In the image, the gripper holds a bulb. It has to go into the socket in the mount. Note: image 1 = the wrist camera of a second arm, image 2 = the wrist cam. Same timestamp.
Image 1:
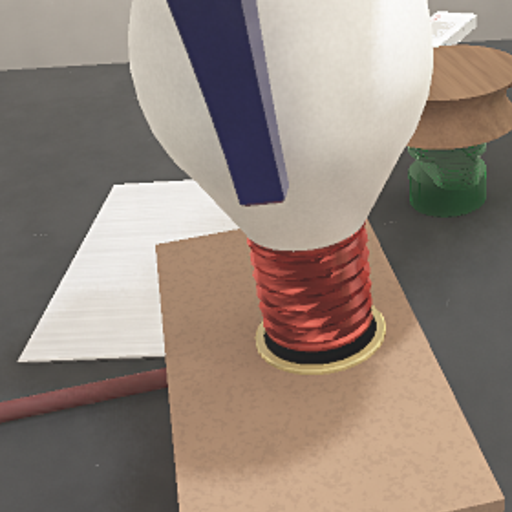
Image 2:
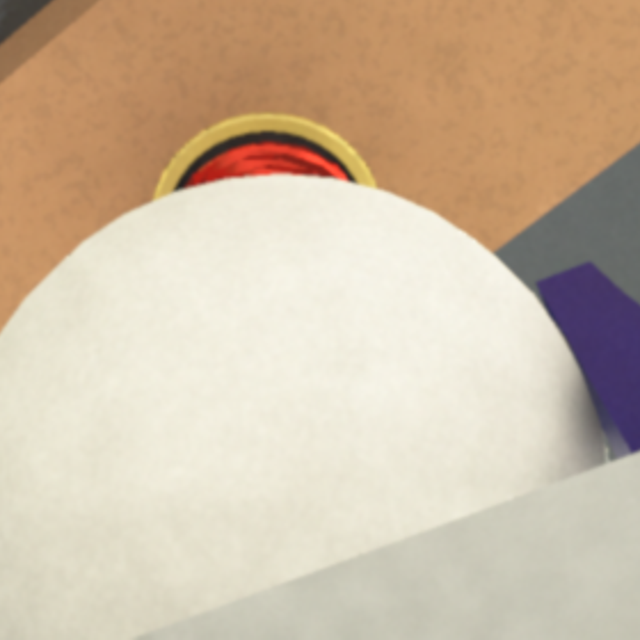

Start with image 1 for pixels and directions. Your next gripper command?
It's lined up and straight, so slide it straight in.
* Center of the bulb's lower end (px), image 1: [318, 320]
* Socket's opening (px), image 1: [320, 329]
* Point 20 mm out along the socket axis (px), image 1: [309, 254]
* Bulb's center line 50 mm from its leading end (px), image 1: [289, 104]
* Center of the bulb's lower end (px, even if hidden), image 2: [268, 233]
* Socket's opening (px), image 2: [267, 226]
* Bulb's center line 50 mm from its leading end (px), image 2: [278, 445]
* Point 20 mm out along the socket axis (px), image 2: [270, 292]
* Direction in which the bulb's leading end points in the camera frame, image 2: [-0.03, -0.29, 0.96]
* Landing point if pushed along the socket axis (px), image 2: [267, 225]
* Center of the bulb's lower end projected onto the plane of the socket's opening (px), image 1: [319, 329]

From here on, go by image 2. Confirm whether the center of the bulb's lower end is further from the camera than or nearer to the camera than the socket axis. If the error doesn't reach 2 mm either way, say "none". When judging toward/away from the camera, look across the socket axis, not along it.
none
